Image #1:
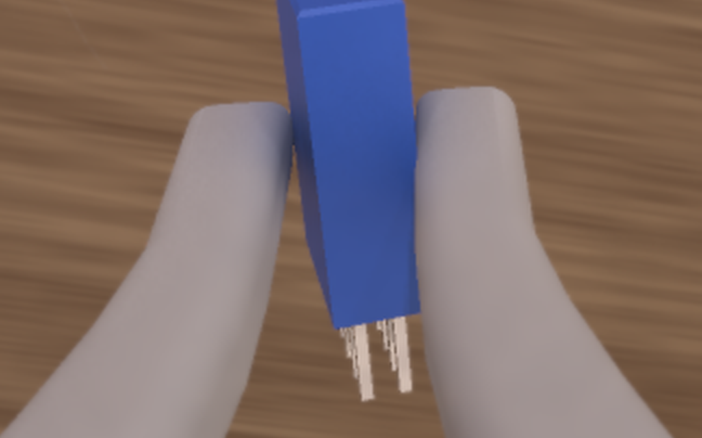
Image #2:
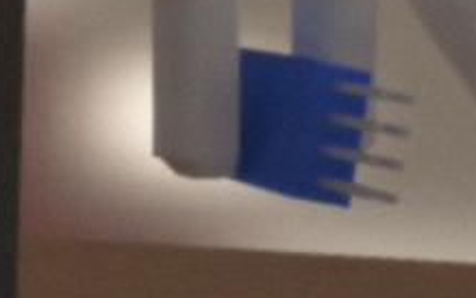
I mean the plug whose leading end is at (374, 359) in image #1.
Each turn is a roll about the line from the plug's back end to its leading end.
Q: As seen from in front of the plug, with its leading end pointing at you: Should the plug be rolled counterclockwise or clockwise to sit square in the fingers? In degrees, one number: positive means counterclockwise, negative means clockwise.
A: 13
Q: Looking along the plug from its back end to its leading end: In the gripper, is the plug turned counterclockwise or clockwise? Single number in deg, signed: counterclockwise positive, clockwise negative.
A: 13
